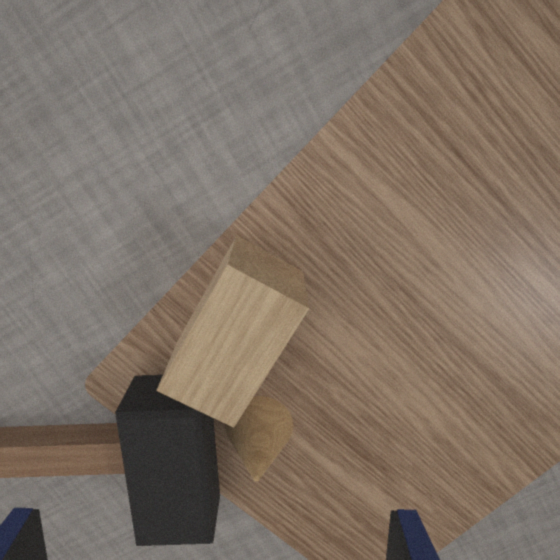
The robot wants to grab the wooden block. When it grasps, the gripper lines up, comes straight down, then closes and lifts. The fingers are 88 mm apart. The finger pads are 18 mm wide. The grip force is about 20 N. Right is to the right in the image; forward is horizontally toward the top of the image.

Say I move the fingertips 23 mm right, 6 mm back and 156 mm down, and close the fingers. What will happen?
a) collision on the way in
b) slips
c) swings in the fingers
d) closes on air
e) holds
a
